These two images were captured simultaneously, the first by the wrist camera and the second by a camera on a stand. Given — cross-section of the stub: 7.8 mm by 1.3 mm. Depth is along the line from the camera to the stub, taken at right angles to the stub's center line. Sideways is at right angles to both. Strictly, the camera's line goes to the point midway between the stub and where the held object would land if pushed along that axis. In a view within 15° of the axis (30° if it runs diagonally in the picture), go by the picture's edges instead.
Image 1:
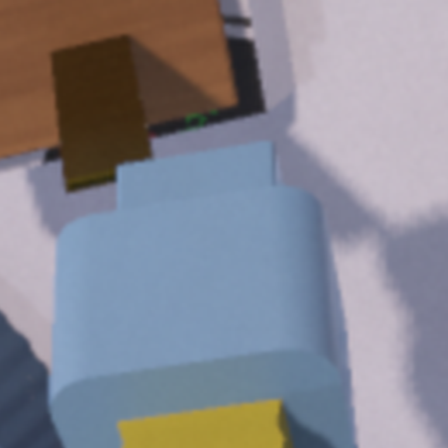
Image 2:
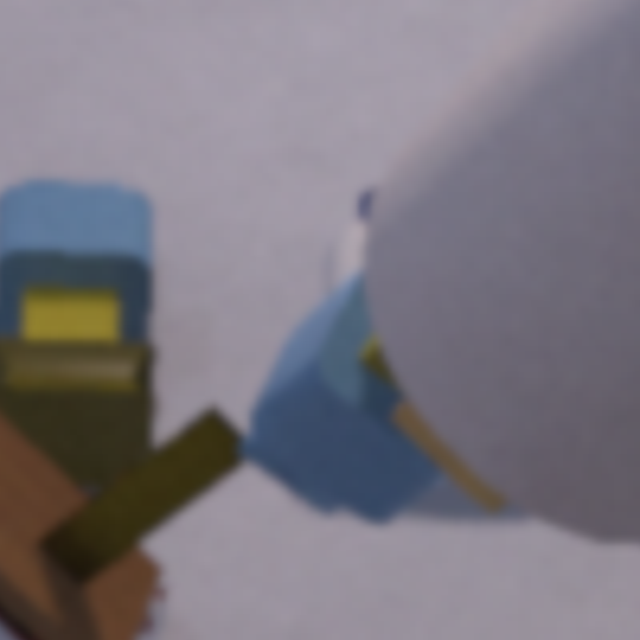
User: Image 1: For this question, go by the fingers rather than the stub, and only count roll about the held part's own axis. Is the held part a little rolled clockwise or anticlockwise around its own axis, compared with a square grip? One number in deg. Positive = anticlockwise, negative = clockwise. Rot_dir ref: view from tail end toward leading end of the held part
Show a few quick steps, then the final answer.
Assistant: Across its leading end, its midline runs from (125, 191) to (279, 166)
Square in the fingers, that would run from (123, 181) to (280, 176)
So it's rolled about 10° anticlockwise
So: 10
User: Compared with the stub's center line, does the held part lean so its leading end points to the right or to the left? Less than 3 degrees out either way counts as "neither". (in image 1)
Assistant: right
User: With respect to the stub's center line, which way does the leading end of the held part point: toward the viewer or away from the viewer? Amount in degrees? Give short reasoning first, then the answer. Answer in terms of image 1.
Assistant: Leading end at (201, 179)
20 mm back along its center line: (207, 365)
If it were straight, that would be at (231, 293)
The difference has a component of 73.3 px away from the viewer
At about 11.67 px/mm, that's 73.3 / 11.67 = 6.3 mm
Its tail end leans asin(6.3 / 20) = 18° that way, so its leading end points toward the viewer
So: toward, 18 degrees
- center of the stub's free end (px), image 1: (110, 178)
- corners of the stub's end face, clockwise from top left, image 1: (63, 182), (154, 161), (157, 175), (66, 196)
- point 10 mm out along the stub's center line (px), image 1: (118, 232)
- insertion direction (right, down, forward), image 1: [-0.10, -0.61, 0.78]
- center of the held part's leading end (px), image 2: (292, 467)
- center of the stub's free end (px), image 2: (236, 428)
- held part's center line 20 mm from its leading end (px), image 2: (379, 393)
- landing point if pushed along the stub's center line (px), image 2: (280, 475)
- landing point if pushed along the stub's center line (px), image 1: (199, 169)
